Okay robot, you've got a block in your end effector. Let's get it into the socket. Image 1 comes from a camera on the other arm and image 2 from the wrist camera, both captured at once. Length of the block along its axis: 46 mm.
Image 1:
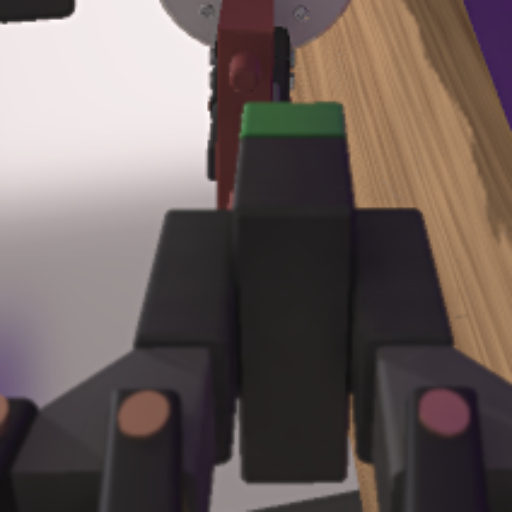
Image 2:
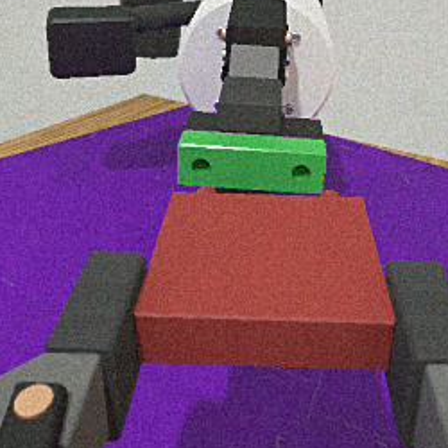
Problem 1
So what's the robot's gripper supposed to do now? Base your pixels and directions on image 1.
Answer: Roll the block 2.2° clockwise, as seen from its rear end. Move the block 9.4 mm right and 5.6 mm to the near side. Then slide it straight in.
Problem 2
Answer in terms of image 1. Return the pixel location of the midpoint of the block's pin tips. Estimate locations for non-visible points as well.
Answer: (242, 152)
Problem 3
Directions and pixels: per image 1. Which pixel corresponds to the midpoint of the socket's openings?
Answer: (294, 228)
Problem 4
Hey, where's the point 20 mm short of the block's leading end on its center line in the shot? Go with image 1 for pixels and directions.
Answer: (246, 98)
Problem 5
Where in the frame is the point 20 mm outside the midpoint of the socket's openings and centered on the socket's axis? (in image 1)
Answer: (294, 152)
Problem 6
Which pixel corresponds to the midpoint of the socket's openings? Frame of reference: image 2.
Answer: (251, 170)
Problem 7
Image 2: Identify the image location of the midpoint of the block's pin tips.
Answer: (267, 196)
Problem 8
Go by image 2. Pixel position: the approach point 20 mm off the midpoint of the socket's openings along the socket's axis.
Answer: (247, 209)
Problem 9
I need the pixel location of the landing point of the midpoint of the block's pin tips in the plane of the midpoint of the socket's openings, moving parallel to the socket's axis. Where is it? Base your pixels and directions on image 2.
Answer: (269, 142)
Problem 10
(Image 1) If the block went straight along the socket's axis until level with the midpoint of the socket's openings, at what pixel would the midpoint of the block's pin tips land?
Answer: (231, 255)
